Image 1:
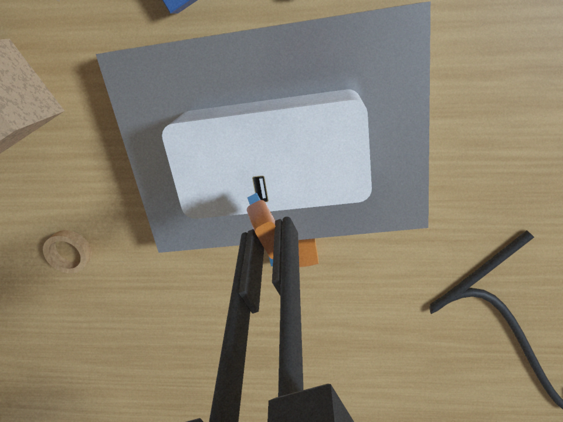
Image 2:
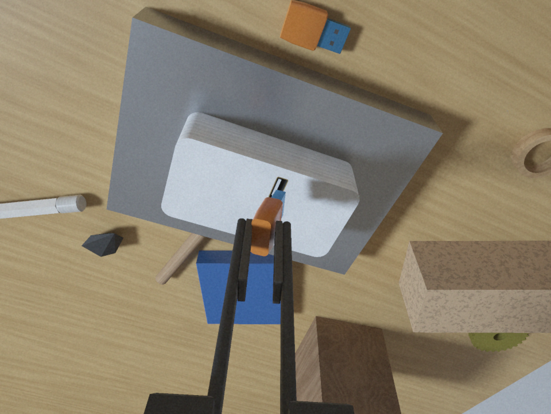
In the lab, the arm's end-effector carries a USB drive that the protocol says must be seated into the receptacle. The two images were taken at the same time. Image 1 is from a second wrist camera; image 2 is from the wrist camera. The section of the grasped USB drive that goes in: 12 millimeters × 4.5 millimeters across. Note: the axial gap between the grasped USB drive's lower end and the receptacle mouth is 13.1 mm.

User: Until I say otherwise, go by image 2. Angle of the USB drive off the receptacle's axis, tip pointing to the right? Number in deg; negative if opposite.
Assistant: 14

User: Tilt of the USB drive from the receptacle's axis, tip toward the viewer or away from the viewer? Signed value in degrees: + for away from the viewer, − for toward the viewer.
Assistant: 9

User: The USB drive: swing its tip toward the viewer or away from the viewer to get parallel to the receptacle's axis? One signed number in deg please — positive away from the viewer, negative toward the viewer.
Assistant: -9

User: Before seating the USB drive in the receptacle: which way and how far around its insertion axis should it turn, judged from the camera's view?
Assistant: clockwise 16°

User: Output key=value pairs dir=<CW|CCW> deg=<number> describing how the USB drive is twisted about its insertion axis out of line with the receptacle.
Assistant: dir=CCW deg=16

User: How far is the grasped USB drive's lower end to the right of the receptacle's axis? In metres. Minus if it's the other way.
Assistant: 0.0007

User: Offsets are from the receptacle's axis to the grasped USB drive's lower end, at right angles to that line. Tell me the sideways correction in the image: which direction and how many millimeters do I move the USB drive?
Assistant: Left, 0.7 mm

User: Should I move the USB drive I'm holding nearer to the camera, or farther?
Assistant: I should move it farther.

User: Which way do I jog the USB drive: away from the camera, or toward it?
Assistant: away
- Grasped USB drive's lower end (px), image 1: (257, 205)
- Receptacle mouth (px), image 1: (260, 189)
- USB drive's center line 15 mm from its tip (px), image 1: (264, 222)
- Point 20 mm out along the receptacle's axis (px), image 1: (254, 208)
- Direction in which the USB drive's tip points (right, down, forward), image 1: [-0.22, -0.45, 0.87]
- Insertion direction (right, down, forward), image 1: [0.07, -0.43, 0.90]
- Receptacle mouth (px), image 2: (278, 189)
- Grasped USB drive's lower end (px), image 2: (279, 202)
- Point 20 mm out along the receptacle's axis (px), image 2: (277, 216)
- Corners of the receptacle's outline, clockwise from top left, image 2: (277, 177), (287, 180), (278, 200), (268, 197)
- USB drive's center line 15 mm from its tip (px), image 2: (270, 219)
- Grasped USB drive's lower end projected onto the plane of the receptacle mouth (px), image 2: (279, 185)
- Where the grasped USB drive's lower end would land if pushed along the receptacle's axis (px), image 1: (261, 193)

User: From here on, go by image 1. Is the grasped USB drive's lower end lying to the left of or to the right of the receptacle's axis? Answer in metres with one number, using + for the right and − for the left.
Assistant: 0.0009
